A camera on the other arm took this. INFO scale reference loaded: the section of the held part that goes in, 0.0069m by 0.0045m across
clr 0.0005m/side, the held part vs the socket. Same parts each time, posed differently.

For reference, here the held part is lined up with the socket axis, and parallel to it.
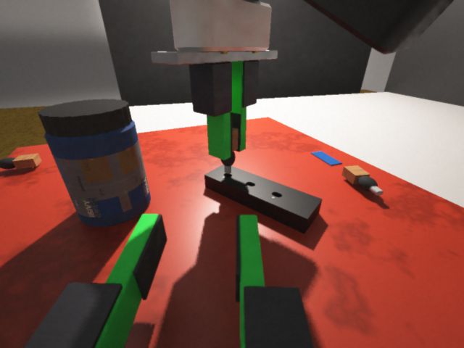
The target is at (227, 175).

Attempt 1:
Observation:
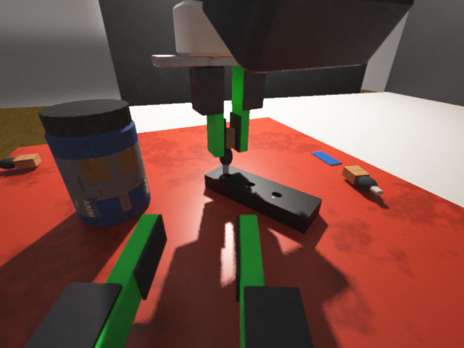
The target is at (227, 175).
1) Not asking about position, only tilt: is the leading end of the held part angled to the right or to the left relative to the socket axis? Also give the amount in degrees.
2° left

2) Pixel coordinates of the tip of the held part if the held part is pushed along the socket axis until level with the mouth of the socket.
(225, 174)

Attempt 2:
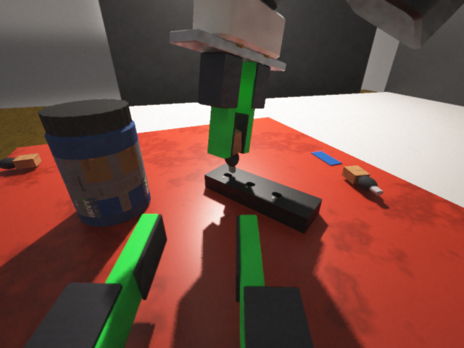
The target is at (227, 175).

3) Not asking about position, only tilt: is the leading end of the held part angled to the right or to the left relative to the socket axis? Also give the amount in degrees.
2° right

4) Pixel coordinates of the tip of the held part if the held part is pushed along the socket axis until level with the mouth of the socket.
(232, 175)

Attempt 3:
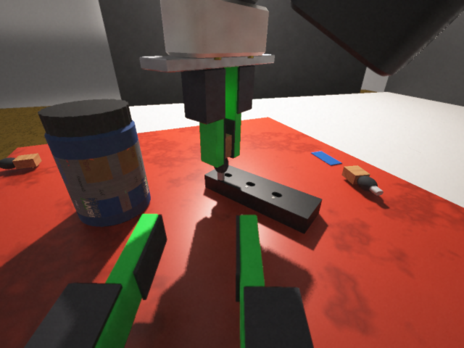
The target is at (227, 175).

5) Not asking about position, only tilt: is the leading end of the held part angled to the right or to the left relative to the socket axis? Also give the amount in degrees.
1° left

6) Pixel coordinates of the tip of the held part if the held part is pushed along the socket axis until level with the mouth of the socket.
(220, 179)

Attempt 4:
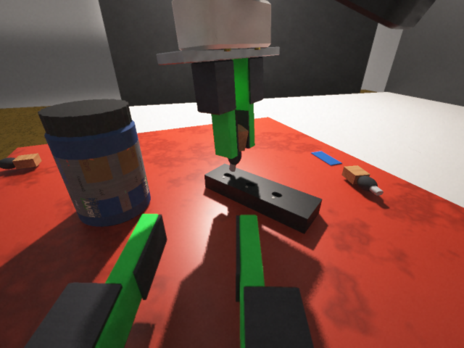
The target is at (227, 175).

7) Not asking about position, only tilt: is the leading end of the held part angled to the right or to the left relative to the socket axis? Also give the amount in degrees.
8° left

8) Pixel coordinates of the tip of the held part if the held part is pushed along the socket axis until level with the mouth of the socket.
(232, 174)

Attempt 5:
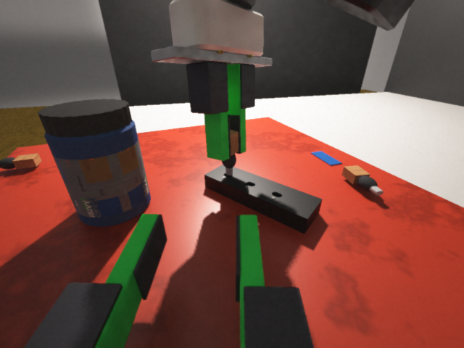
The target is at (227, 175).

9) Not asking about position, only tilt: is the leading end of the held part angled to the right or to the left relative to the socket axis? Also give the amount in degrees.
2° right

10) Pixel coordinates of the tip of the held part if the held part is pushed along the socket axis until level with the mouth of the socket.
(229, 174)

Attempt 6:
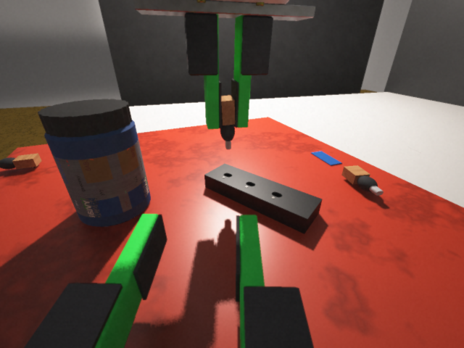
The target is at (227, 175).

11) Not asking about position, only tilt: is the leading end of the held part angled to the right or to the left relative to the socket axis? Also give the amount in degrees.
2° right

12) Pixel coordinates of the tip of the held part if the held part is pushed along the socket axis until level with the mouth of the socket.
(228, 177)

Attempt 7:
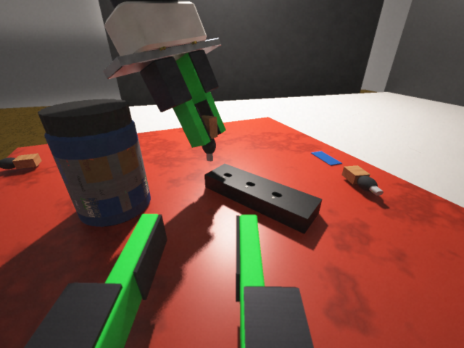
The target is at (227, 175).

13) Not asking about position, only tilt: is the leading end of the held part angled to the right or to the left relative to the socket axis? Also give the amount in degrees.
1° right

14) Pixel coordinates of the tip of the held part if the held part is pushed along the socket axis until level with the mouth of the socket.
(210, 168)
